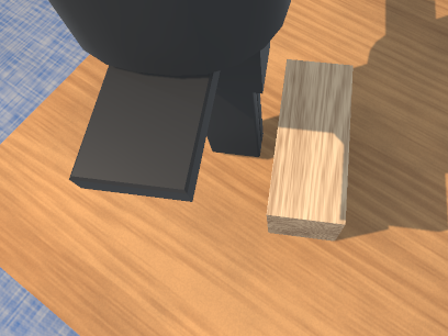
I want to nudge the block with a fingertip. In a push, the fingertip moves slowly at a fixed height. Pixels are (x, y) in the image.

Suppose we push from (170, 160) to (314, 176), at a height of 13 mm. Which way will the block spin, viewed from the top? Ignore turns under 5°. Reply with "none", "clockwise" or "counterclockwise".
counterclockwise

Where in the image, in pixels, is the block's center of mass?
(310, 149)
